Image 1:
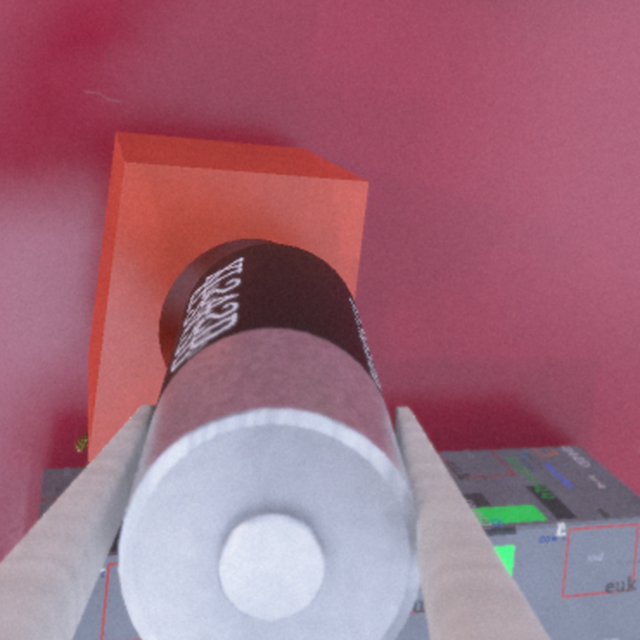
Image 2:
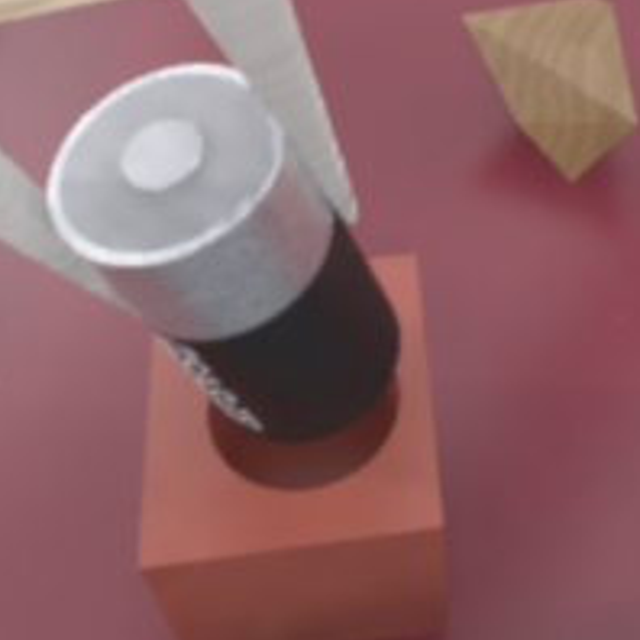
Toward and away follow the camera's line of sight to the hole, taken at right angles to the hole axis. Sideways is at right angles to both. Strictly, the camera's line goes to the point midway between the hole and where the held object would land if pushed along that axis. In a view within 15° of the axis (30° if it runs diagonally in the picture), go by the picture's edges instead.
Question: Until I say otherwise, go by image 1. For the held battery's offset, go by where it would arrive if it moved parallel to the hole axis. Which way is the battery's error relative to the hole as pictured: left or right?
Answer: Right

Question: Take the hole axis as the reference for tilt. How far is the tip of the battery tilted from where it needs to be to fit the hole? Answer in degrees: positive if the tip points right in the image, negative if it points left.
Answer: +12°

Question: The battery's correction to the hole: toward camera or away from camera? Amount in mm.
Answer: Away from camera, 1.0 mm.

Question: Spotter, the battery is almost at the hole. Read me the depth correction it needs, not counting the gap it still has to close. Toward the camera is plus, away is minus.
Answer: -1.0 mm
